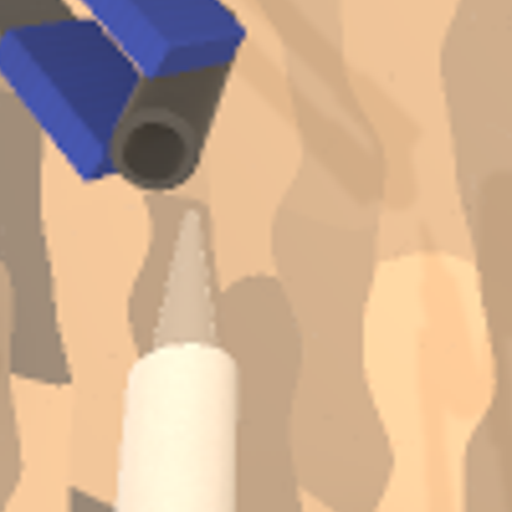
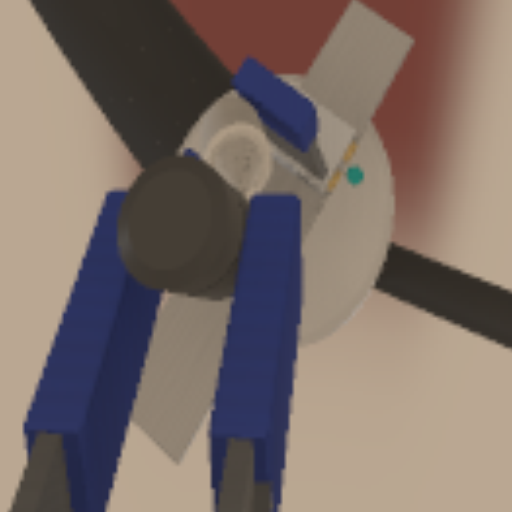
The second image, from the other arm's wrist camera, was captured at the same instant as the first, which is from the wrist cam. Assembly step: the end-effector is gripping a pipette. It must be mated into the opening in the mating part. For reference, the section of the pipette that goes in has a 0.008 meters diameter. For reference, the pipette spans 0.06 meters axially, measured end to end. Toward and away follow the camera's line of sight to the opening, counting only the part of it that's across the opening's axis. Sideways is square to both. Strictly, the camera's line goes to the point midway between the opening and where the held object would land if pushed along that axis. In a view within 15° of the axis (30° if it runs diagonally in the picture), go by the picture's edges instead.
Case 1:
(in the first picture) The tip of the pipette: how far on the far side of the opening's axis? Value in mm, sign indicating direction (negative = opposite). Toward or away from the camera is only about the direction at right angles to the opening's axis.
0.4
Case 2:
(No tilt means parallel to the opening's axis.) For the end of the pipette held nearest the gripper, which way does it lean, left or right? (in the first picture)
right
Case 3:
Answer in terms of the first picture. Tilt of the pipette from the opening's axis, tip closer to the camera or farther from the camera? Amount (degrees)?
Closer, 16°
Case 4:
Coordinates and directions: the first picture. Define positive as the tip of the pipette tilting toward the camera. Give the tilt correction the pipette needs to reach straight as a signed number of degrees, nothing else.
-16
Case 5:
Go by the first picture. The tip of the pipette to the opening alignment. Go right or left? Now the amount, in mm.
Left, 7.4 mm
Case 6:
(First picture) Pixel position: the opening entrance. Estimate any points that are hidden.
(154, 152)
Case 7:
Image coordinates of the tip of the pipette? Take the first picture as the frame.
(191, 213)
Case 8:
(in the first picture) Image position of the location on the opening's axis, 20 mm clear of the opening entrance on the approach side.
(113, 249)
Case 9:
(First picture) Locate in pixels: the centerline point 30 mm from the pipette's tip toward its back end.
(178, 463)
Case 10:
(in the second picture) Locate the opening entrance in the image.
(221, 244)
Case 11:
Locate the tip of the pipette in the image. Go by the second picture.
(243, 190)
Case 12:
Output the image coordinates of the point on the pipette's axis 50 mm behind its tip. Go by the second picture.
(231, 134)
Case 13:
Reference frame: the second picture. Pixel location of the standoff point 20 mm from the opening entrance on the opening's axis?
(240, 254)
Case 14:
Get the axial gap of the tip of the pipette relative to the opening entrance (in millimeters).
9.1 mm
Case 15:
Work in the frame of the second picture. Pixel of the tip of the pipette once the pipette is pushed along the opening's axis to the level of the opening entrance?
(234, 181)
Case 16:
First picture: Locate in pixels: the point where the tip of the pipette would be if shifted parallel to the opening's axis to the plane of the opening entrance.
(205, 171)
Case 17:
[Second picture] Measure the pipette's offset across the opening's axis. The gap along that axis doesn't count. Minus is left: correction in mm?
-1.1 mm
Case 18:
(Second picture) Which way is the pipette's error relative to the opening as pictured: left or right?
Right
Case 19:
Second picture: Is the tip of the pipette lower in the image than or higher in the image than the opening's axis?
Higher
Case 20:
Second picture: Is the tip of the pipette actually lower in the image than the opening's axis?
No
